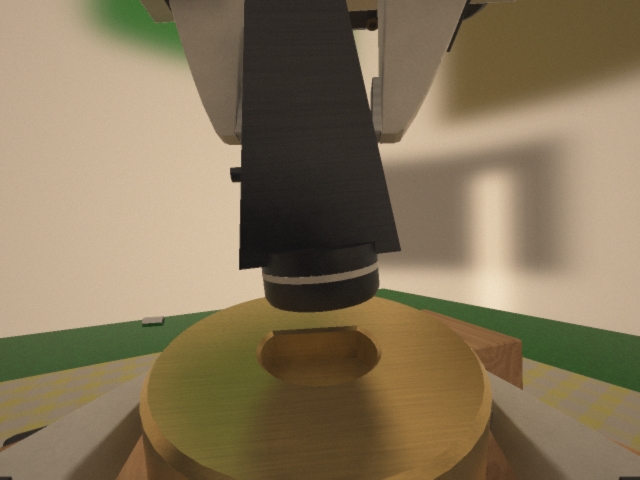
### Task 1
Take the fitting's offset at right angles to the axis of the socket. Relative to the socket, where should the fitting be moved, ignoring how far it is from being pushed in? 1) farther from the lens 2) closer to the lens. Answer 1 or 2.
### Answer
2

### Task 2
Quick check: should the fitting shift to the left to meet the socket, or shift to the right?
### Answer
It should shift to the left.

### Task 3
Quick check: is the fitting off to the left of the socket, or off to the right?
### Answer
It's off to the right.

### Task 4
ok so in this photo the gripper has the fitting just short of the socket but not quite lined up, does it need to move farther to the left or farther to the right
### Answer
farther to the left

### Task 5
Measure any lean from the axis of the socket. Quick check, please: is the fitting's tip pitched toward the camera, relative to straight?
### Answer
Yes

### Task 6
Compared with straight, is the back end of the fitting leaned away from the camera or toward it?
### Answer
Away from the camera

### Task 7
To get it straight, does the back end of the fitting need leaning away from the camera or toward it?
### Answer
Toward the camera

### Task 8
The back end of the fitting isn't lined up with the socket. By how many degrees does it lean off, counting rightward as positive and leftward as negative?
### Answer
-5°

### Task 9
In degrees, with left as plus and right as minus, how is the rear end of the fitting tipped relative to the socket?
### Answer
+5°
